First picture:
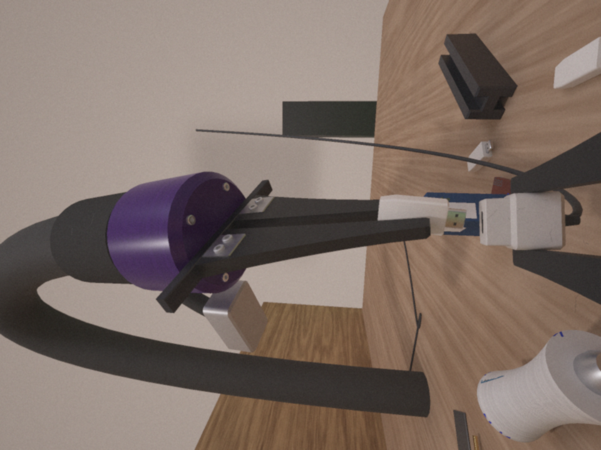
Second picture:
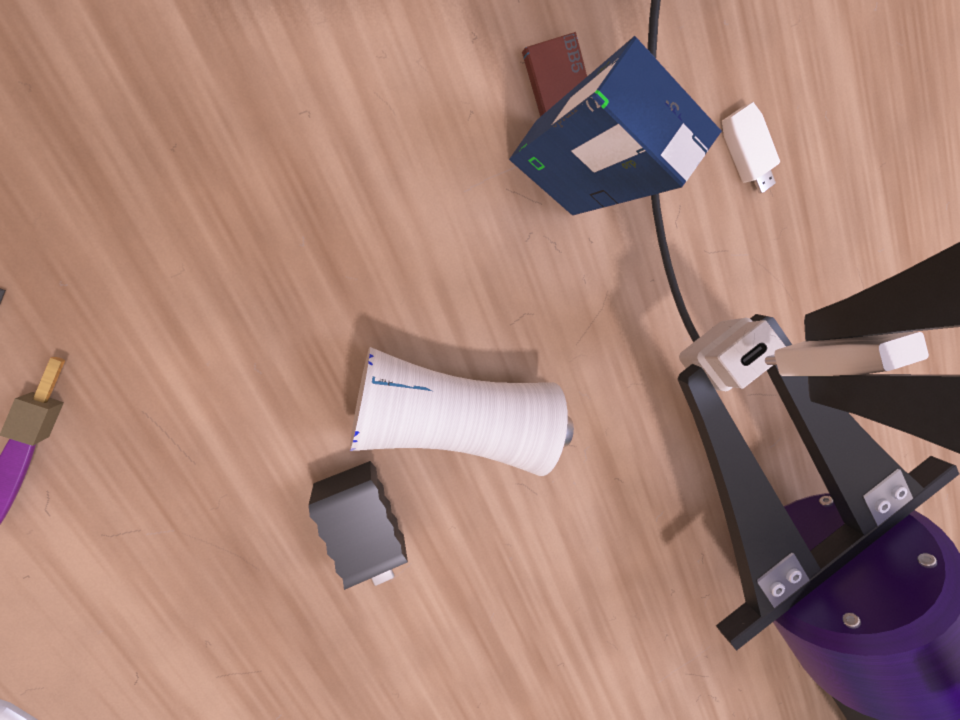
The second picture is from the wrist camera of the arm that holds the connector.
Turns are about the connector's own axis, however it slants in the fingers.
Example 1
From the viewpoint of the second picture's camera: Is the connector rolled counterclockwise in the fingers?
Yes

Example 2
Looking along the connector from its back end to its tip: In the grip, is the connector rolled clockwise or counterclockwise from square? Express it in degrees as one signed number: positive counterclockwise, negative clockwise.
12.2

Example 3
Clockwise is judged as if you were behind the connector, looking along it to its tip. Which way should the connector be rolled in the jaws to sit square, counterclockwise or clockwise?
Clockwise

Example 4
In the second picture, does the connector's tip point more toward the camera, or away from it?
Away
